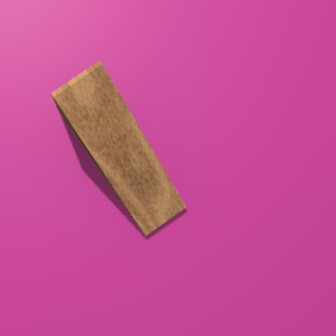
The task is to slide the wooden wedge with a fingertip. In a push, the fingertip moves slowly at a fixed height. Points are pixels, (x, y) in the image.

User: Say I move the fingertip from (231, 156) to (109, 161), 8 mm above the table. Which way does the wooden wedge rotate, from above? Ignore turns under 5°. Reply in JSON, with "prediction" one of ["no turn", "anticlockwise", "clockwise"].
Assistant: {"prediction": "clockwise"}
